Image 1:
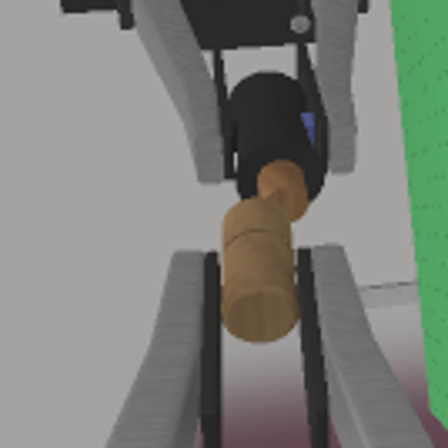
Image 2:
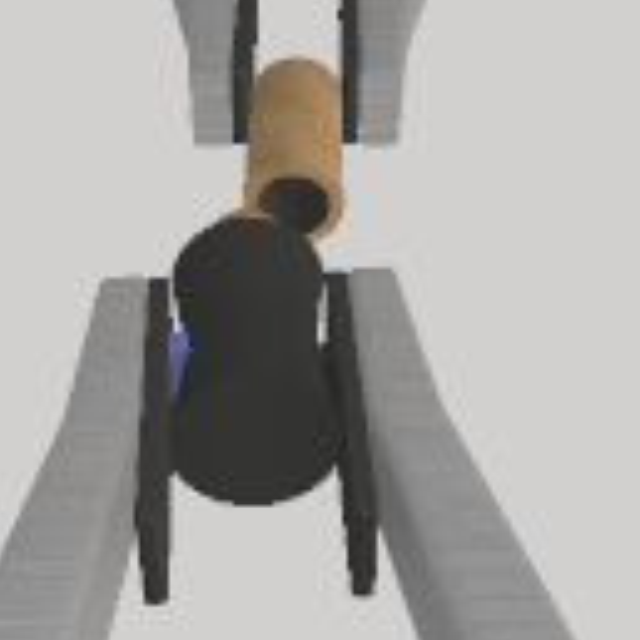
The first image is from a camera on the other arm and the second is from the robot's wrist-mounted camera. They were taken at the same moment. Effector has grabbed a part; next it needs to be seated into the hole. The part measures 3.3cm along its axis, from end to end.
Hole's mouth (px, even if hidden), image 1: [256, 226]
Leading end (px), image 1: [285, 206]
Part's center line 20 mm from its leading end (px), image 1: [273, 143]
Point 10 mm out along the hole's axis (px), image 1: [255, 194]
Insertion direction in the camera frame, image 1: [0.02, 0.64, -0.77]
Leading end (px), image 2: [246, 238]
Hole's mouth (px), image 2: [293, 206]
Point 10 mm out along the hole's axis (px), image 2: [291, 261]
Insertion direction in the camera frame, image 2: [0.05, -0.68, 0.73]
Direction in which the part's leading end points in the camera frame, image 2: [-0.01, -0.63, 0.77]
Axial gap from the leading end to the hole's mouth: 5.9 mm
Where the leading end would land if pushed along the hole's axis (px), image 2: [248, 206]
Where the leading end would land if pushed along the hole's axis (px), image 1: [287, 225]
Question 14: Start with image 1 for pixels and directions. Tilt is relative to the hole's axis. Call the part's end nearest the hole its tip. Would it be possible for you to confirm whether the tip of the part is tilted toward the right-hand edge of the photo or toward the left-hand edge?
It is tilted toward the right-hand edge.
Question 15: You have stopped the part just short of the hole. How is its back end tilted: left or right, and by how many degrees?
Left, 3.6°
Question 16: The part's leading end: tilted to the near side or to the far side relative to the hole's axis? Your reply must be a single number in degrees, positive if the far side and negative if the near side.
3.8
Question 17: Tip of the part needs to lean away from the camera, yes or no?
No
